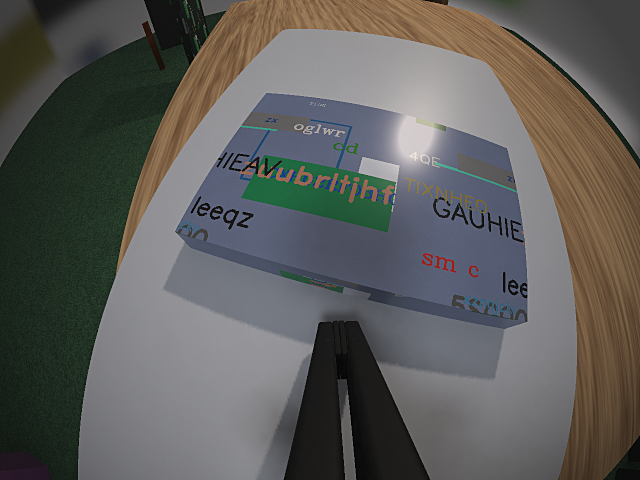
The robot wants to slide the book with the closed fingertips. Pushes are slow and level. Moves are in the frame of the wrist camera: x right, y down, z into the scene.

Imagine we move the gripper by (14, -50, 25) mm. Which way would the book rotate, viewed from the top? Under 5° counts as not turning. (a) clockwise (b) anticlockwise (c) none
c

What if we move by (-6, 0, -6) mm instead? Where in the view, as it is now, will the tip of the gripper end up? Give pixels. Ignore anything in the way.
(324, 338)
